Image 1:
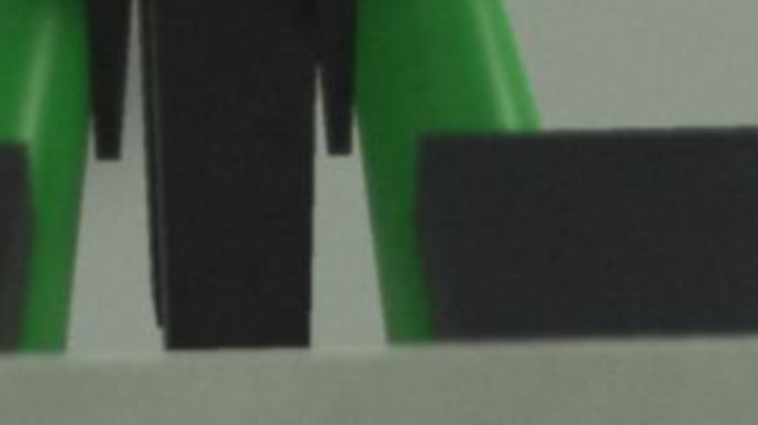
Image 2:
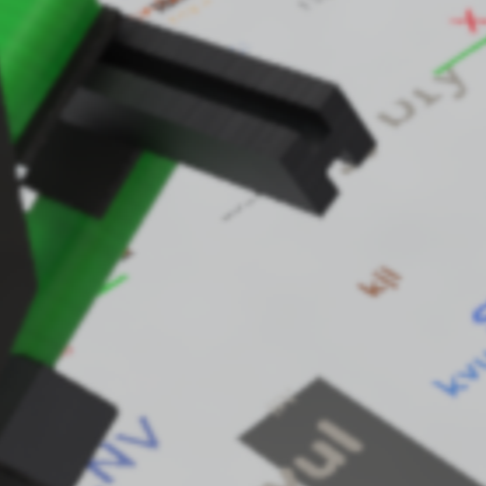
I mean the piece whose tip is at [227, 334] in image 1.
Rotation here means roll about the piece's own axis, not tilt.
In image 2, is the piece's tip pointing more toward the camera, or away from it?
toward

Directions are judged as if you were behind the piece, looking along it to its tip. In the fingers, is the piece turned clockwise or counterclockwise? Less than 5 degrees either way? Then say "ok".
counterclockwise
